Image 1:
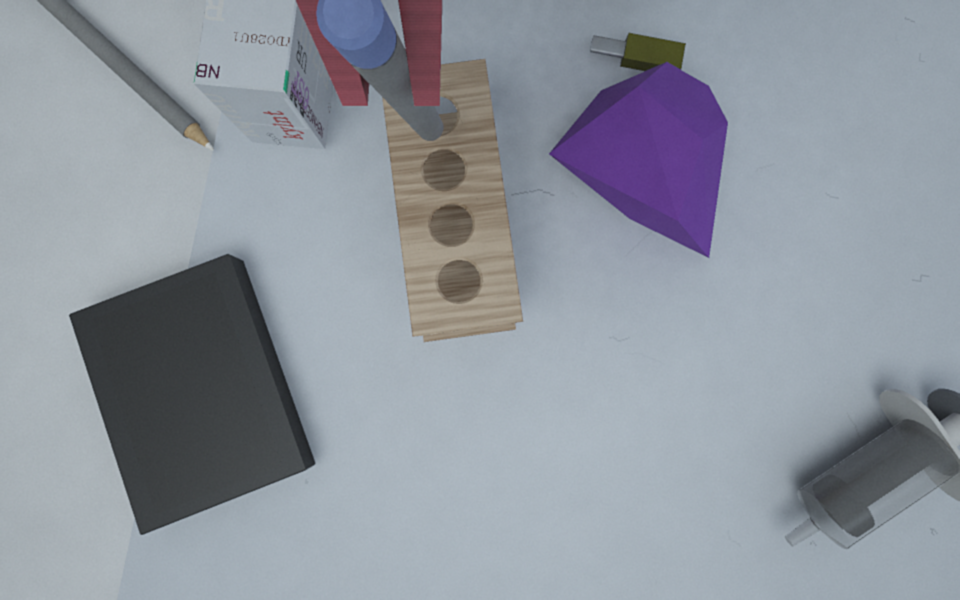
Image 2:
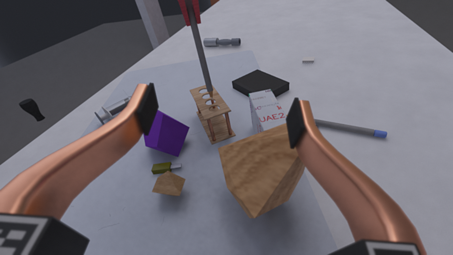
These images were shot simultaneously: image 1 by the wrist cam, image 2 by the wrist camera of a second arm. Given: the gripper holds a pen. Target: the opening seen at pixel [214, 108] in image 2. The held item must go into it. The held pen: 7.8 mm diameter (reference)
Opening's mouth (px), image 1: (436, 114)
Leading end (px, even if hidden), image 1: (433, 131)
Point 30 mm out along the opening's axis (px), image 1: (429, 71)
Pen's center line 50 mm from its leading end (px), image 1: (416, 108)
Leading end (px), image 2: (212, 99)
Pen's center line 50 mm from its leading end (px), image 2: (202, 60)
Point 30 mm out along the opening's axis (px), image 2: (209, 87)
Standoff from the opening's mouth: 7.9 mm
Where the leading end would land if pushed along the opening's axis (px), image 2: (213, 104)
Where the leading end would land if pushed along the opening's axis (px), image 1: (434, 140)

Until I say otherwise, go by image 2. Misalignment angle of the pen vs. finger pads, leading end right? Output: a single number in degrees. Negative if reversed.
0

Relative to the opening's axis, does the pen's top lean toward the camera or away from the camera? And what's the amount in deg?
Away, 15°

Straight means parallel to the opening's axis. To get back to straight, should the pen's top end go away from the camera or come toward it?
Toward

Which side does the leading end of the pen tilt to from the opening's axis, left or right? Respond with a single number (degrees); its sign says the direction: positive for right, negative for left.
0

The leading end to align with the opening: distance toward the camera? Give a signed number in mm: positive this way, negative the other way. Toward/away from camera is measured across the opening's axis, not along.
8.9

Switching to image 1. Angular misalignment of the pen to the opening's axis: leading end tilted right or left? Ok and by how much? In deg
Right, 3°
